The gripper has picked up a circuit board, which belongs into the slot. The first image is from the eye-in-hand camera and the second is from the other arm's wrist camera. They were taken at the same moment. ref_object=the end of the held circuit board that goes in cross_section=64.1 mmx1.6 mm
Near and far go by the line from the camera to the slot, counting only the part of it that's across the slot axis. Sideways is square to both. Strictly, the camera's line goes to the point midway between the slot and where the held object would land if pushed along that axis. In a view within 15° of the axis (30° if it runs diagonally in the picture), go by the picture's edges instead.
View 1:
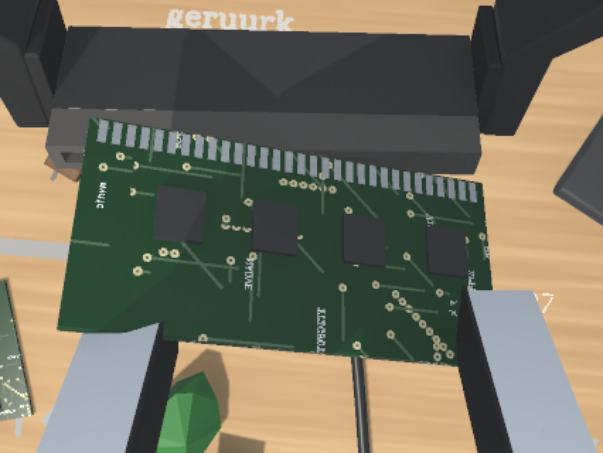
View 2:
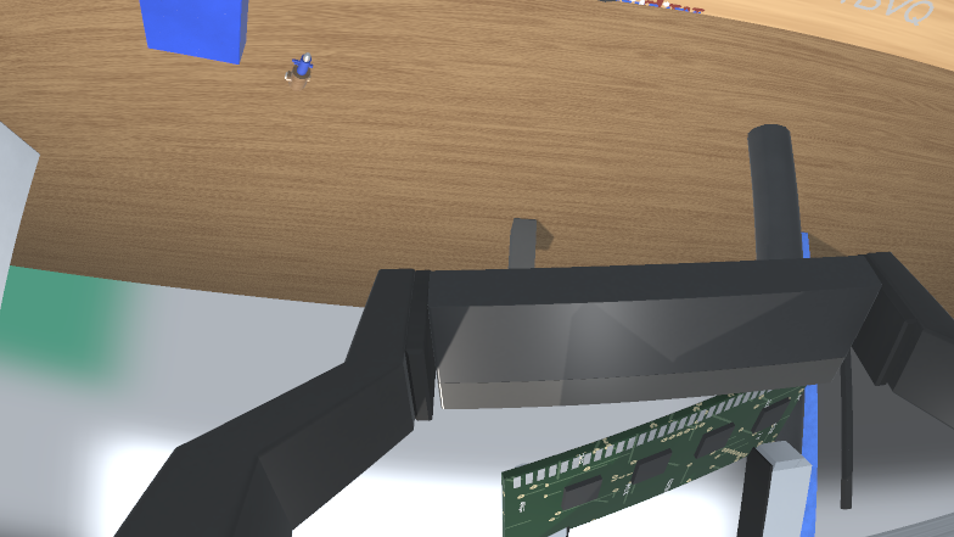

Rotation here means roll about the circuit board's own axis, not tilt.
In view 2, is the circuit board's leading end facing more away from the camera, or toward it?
Toward
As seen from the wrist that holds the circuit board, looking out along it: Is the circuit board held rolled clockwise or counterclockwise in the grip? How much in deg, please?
Clockwise, 17.7 deg
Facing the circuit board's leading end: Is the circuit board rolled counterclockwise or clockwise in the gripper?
Counterclockwise
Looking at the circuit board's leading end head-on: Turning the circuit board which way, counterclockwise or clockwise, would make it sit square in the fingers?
Clockwise
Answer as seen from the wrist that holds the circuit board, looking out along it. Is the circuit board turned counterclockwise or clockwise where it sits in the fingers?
Clockwise
